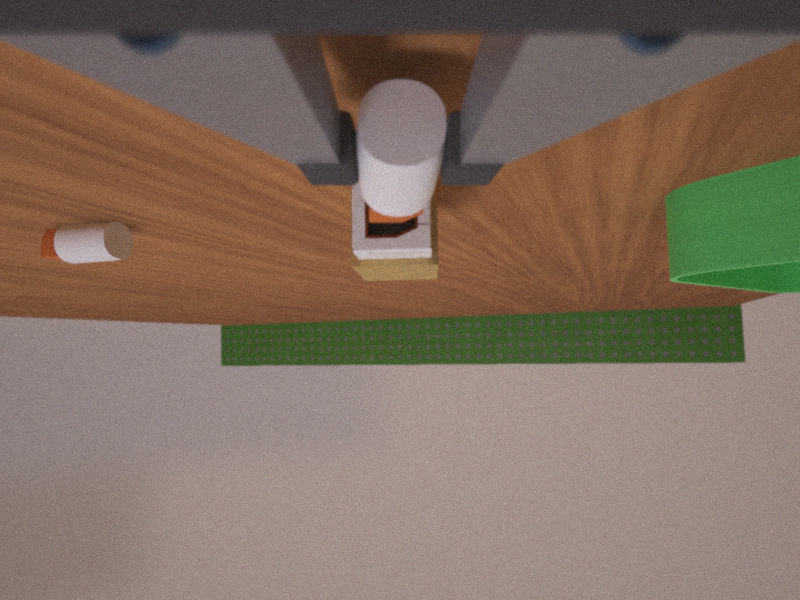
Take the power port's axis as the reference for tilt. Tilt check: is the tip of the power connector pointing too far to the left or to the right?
left
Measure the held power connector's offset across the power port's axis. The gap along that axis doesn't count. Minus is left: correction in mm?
-3 mm
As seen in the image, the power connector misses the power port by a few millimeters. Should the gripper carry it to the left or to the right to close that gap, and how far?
To the left, 3 mm
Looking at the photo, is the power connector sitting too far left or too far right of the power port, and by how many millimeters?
Too far right, 3 mm
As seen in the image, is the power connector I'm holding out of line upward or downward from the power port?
downward
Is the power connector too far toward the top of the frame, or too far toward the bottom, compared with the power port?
Too far toward the bottom
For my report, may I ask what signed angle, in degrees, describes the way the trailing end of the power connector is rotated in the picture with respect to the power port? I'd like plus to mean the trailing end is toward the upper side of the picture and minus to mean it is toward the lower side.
+5.5°
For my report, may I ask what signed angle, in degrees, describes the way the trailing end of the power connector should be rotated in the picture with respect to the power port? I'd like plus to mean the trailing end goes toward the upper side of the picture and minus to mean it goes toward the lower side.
-5.5°
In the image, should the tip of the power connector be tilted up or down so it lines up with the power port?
up
